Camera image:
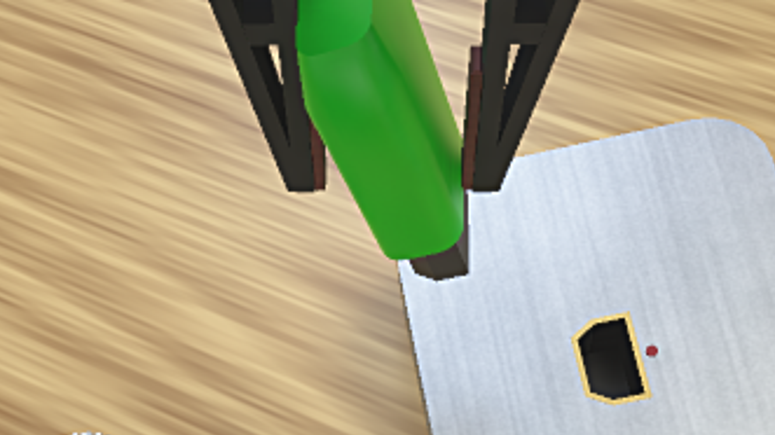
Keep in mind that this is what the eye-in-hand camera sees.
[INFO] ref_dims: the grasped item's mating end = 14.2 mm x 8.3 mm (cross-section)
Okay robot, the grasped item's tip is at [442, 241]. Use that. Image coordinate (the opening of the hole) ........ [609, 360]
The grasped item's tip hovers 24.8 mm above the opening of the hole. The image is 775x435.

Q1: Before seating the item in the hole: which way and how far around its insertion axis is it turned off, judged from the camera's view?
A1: clockwise 10°
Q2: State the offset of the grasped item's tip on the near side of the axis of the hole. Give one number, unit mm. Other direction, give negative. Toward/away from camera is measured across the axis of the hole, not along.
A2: -4.6
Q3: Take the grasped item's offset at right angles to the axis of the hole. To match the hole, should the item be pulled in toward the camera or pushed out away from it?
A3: Pulled in
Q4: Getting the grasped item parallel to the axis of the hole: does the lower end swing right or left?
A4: Left
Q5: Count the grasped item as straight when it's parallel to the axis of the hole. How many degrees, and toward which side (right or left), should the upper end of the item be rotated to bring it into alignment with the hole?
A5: 14° to the right
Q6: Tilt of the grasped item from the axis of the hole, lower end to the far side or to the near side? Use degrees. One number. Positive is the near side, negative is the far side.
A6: 2
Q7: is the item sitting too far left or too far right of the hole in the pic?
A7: too far left
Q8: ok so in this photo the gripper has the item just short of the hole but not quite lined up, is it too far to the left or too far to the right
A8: too far to the left
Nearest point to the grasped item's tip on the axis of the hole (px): [628, 272]
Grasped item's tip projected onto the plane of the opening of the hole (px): [449, 331]
